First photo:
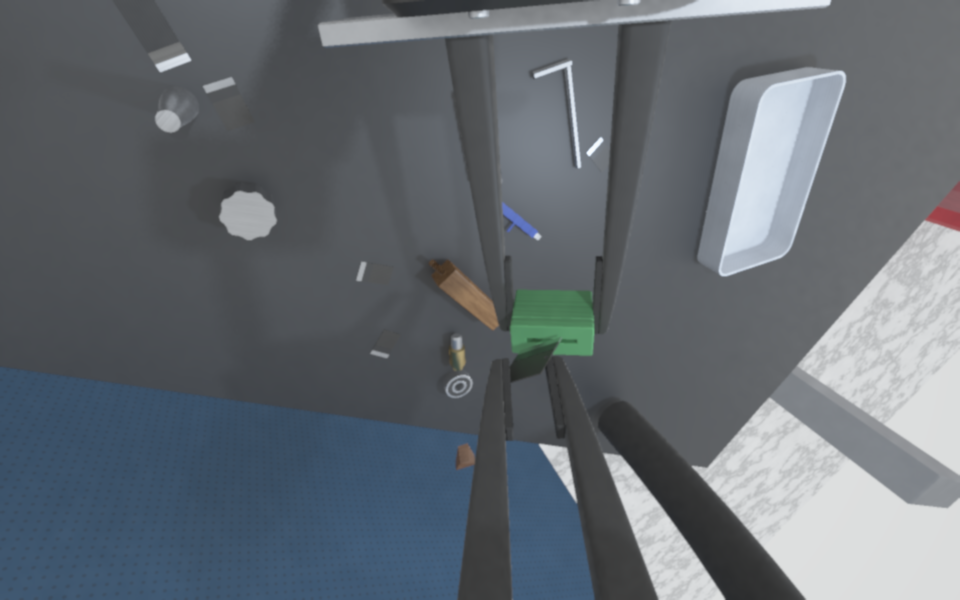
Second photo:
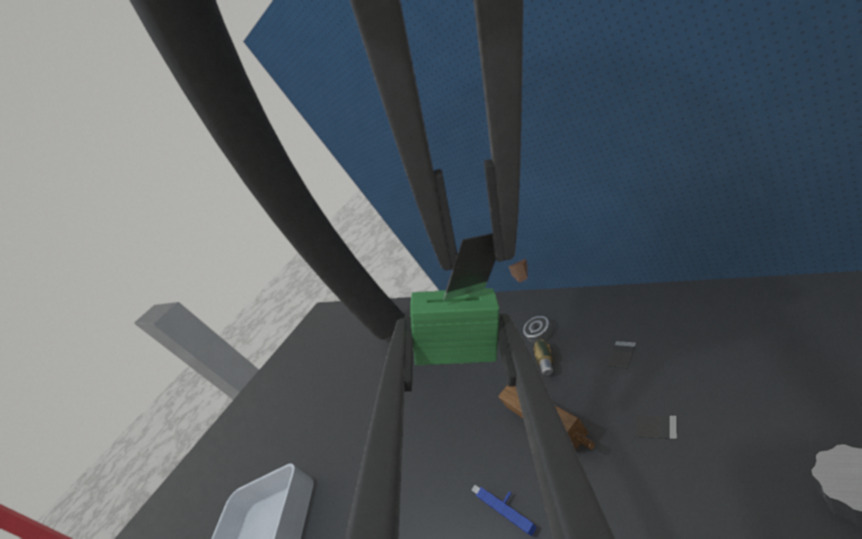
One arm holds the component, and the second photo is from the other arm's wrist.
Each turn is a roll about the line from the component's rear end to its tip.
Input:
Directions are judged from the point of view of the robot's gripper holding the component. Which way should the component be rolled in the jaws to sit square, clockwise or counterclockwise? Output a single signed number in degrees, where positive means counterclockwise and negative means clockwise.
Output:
-25
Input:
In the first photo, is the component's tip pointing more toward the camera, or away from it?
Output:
away
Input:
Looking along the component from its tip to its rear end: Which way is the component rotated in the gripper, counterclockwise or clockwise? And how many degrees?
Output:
clockwise, 25 deg
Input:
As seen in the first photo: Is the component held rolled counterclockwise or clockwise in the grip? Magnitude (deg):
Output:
counterclockwise, 25 deg
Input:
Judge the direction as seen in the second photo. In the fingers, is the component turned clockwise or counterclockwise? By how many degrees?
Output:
counterclockwise, 25 deg
